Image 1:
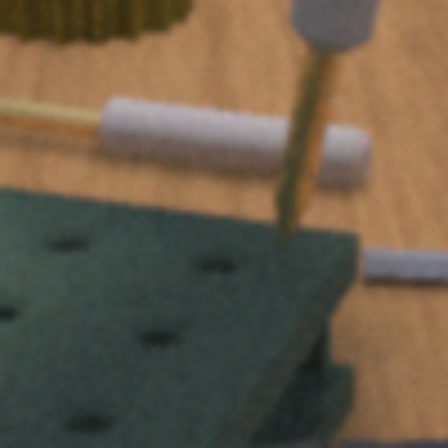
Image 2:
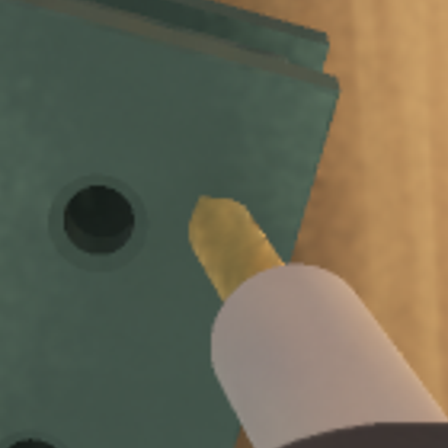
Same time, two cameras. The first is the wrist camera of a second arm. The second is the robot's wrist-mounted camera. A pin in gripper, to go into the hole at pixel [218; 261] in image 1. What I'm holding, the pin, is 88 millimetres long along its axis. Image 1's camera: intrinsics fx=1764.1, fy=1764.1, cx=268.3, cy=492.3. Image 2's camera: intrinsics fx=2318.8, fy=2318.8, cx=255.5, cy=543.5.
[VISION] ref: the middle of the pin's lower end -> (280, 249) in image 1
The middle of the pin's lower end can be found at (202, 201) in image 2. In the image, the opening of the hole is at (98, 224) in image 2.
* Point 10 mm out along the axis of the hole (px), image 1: (217, 195)
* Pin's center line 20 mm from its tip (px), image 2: (250, 279)
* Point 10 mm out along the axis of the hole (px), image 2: (91, 254)
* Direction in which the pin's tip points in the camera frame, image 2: [-0.20, -0.42, 0.88]
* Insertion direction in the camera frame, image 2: [-0.01, -0.37, 0.93]
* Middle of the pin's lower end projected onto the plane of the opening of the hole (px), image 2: (202, 198)
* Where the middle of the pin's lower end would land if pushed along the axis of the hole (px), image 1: (280, 255)

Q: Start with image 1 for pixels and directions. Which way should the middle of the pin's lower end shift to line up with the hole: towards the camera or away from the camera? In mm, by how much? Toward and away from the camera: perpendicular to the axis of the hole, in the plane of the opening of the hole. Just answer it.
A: 1.7 mm towards

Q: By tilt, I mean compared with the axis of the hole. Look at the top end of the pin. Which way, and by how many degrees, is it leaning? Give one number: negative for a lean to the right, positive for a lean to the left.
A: -11°

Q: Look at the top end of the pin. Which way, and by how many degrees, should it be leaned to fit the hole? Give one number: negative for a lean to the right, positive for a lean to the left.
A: +11°

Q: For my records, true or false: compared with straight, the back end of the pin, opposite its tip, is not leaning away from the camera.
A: True

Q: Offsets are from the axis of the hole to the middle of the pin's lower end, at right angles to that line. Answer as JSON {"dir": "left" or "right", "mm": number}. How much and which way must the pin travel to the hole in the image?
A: {"dir": "left", "mm": 8.9}

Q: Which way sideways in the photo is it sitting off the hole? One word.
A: right
